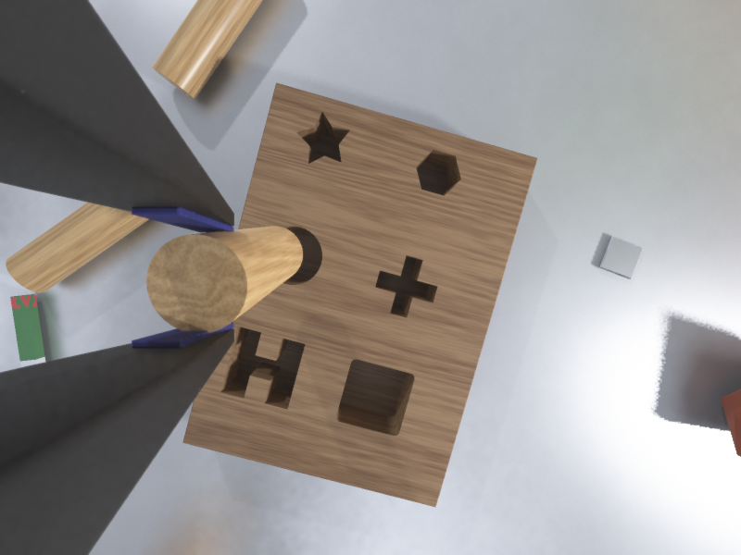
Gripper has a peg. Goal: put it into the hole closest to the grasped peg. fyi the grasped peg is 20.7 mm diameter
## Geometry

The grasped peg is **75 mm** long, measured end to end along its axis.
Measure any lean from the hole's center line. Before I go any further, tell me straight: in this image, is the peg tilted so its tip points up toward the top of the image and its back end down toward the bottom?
Yes
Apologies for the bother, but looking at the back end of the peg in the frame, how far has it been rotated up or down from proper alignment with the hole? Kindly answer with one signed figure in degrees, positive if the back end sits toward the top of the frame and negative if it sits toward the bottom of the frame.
-5°
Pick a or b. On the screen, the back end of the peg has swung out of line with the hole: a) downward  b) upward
a
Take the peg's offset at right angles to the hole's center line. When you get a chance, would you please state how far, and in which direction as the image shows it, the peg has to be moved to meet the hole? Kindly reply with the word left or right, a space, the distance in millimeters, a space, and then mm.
right 2.9 mm
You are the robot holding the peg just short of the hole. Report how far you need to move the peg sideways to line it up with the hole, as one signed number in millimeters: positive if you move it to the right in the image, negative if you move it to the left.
+2.9 mm
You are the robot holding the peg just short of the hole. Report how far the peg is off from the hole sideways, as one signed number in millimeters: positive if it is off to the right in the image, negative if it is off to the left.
-2.9 mm
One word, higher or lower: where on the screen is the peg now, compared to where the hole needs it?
higher
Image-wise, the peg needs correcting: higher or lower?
Lower
